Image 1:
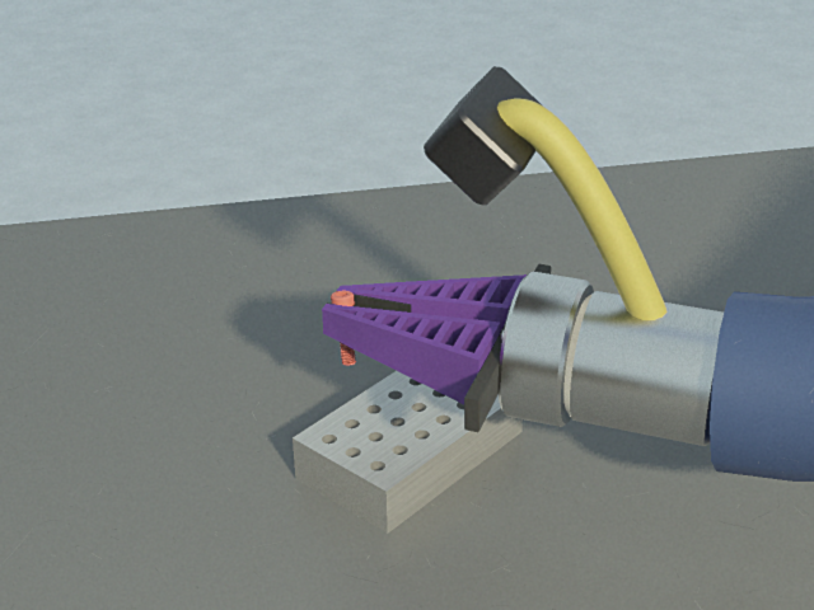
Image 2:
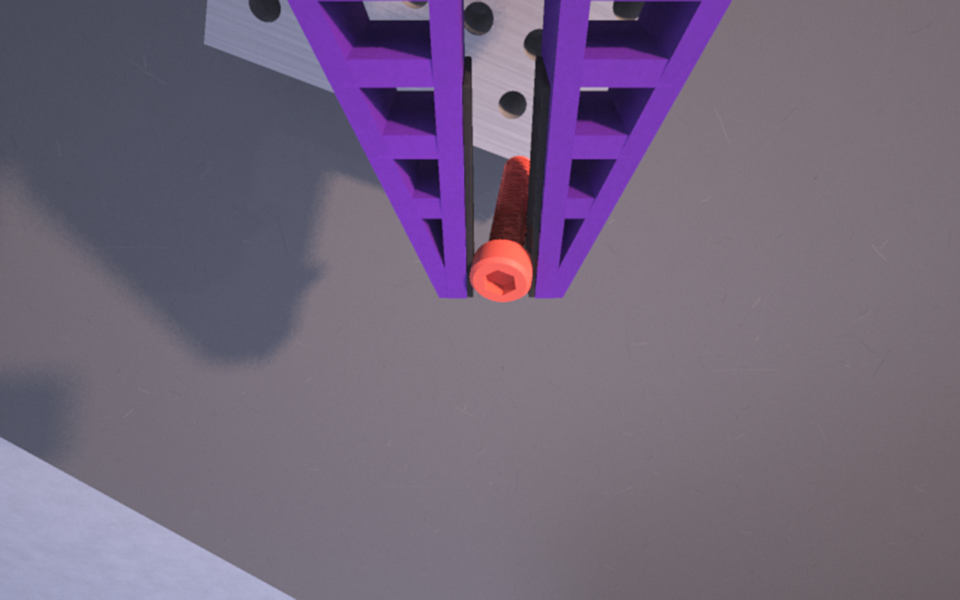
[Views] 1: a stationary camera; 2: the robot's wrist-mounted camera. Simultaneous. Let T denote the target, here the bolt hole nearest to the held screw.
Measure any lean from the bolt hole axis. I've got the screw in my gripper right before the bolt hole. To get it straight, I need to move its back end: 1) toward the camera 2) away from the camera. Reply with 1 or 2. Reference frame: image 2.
1
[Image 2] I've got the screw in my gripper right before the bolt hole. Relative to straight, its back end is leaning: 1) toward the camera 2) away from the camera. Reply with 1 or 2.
2
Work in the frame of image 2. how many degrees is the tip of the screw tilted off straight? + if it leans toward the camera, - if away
+6°
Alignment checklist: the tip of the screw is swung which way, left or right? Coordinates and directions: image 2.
right
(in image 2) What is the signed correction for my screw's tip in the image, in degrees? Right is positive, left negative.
-9°
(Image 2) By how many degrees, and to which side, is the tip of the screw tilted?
9° to the right
